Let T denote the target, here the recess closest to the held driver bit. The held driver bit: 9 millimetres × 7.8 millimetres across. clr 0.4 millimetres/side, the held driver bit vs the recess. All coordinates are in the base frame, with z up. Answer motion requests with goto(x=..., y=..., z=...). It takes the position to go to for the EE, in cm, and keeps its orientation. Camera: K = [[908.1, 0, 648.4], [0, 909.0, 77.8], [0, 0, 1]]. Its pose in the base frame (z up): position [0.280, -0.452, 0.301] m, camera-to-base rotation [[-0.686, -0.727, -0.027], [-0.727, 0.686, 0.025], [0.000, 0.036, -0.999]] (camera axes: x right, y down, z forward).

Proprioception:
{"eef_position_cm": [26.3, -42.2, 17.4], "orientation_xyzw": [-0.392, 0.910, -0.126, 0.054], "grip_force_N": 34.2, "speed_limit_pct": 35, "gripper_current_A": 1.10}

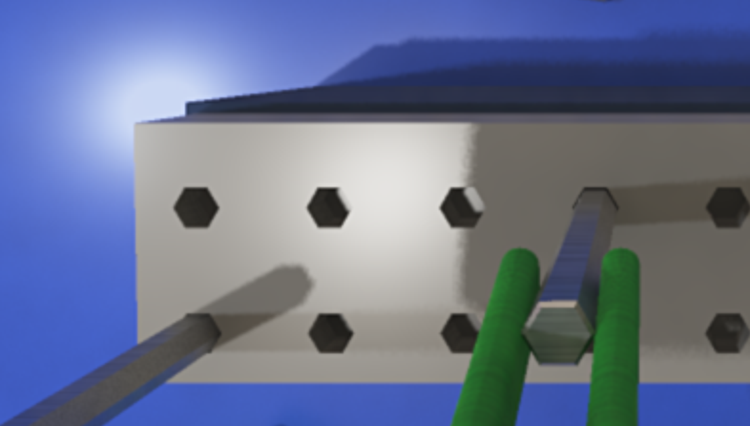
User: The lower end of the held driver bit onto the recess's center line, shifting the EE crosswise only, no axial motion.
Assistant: goto(x=26.3, y=-42.2, z=17.4)
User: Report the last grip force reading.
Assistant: 34.2 N
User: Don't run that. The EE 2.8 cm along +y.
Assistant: goto(x=26.3, y=-39.4, z=17.4)
